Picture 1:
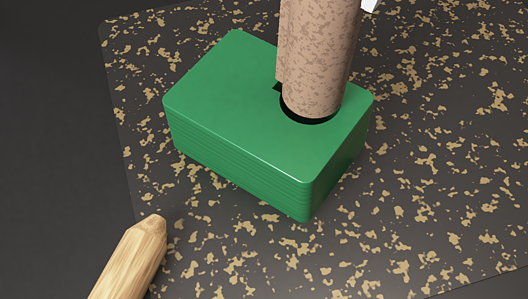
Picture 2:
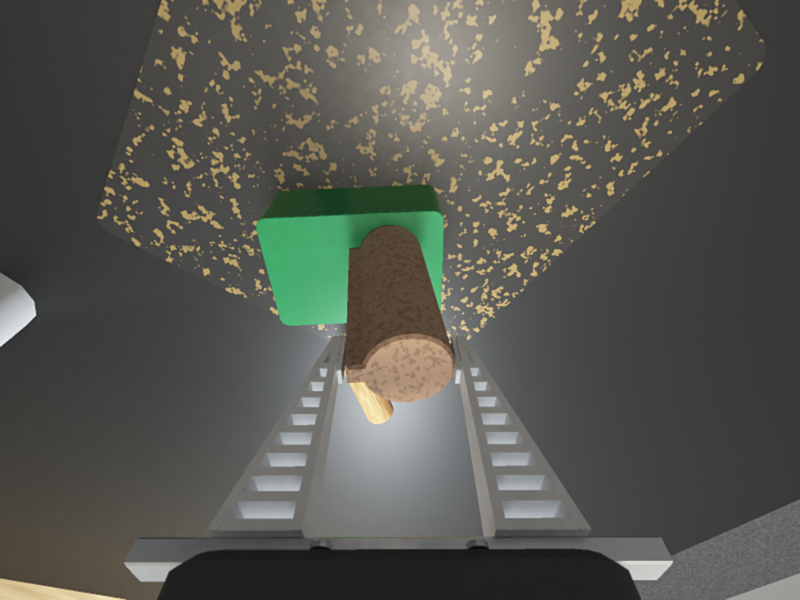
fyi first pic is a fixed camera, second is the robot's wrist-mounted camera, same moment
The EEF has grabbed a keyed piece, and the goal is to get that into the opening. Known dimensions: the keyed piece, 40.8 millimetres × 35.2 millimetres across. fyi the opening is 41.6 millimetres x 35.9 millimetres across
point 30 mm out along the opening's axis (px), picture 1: (312, 64)

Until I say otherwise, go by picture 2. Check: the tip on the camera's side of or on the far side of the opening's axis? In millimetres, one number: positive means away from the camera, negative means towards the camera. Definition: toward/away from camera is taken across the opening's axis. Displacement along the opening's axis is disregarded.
-2
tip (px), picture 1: (312, 94)
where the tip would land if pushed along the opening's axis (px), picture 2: (390, 250)

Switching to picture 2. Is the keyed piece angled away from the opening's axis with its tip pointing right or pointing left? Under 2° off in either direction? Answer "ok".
left

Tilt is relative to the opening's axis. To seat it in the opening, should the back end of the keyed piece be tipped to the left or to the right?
left
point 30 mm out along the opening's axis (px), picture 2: (391, 281)
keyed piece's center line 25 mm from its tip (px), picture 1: (316, 65)
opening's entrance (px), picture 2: (390, 253)
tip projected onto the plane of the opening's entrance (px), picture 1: (312, 97)
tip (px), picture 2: (390, 253)
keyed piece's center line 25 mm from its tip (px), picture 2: (393, 275)

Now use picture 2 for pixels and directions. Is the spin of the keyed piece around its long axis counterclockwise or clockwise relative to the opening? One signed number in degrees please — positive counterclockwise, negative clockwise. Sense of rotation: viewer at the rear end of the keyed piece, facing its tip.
-2
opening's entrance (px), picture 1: (310, 100)

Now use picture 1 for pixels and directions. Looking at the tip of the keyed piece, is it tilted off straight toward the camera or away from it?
Away

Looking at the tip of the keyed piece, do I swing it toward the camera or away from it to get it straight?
Toward
